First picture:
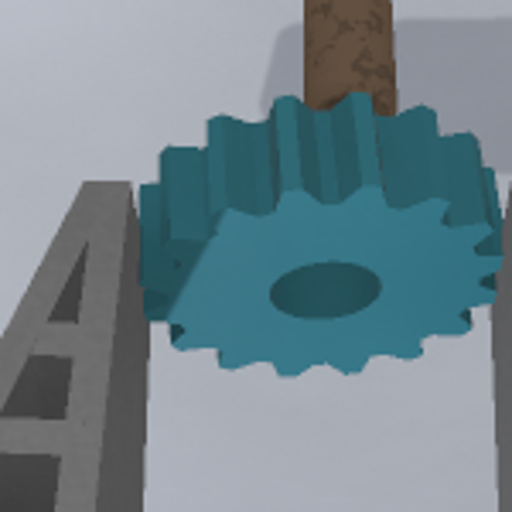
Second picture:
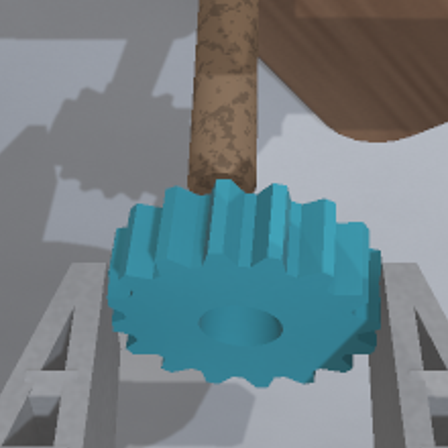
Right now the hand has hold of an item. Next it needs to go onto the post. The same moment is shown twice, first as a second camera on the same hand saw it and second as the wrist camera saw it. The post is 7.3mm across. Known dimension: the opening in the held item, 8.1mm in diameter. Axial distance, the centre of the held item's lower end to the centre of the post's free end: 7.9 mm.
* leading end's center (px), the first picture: [317, 202]
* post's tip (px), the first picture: [351, 116]
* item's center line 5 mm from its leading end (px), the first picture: [322, 258]
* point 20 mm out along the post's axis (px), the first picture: [359, 346]
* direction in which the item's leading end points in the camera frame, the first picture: [-0.08, -0.72, 0.69]
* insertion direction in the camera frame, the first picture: [-0.02, -0.74, 0.67]
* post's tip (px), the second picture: [221, 190]
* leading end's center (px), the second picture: [247, 256]
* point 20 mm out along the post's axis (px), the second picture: [215, 365]
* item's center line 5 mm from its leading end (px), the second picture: [243, 300]
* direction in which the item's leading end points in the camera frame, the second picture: [0.08, -0.77, 0.64]
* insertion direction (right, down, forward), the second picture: [0.02, -0.75, 0.66]
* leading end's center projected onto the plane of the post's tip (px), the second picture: [248, 191]
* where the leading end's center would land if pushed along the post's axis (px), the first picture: [315, 115]

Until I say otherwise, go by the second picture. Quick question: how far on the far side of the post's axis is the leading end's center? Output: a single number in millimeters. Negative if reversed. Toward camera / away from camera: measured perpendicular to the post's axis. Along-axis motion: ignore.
0

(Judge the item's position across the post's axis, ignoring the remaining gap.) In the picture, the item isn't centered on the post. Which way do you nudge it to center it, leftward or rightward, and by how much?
Leftward, 3 mm

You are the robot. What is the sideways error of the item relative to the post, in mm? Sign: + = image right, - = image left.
+3 mm

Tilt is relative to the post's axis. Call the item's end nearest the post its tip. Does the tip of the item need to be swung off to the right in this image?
No.

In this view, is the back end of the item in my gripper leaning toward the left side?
Yes

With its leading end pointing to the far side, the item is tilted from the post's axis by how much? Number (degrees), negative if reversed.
-2

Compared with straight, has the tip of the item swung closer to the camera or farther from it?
closer

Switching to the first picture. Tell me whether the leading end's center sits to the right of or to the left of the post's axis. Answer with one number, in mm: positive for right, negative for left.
-3

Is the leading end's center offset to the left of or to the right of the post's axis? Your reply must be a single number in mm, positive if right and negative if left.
-3
